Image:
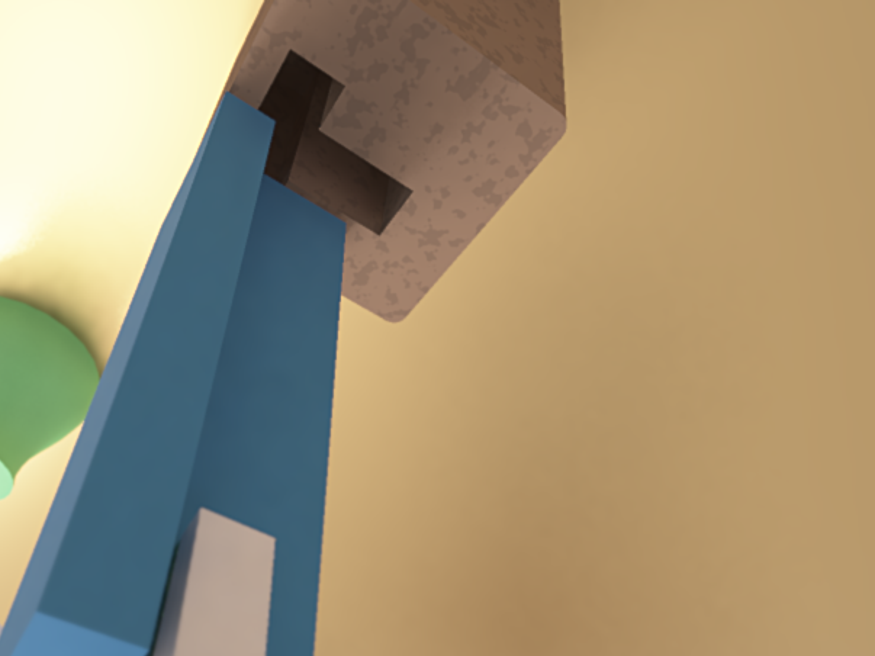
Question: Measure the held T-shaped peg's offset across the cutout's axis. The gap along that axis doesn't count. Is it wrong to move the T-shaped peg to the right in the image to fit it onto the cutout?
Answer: No
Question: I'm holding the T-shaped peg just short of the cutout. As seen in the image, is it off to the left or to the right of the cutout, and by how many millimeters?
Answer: To the left, 11.2 mm
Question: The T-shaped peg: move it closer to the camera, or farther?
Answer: Closer
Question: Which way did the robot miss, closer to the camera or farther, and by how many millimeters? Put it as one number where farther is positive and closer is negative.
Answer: +12.1 mm
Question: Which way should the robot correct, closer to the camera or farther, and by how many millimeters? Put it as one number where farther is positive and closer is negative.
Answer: -12.1 mm
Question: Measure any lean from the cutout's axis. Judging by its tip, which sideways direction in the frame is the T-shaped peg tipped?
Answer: Left
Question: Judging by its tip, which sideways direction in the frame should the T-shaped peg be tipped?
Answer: Right
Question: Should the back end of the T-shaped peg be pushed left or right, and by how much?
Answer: Left, 3°
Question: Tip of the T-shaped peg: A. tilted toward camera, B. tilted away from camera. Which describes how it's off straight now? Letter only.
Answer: B
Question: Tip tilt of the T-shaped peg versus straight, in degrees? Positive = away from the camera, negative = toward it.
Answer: +9°
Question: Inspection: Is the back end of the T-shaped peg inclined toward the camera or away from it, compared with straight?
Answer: The back end is inclined 9° toward the camera.
